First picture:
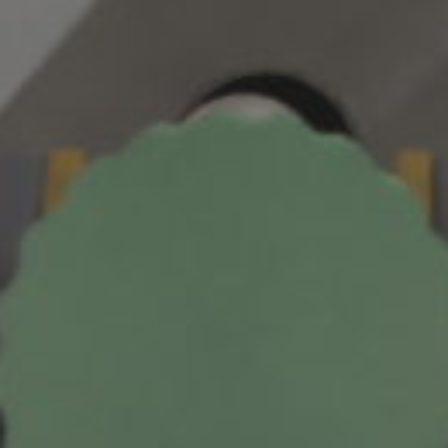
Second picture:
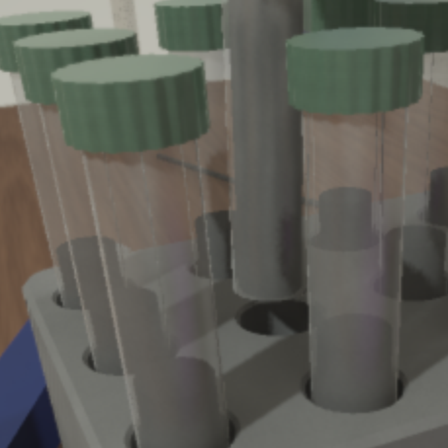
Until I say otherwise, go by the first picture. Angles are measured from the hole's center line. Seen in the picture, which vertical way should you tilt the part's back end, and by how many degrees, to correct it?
Down, 4°

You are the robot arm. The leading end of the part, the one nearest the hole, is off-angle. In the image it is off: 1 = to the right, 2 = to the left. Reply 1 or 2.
2

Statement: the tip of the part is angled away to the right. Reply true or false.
false

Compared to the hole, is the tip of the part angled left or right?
Left.

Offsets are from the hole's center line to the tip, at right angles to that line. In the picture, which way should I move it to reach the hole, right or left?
right
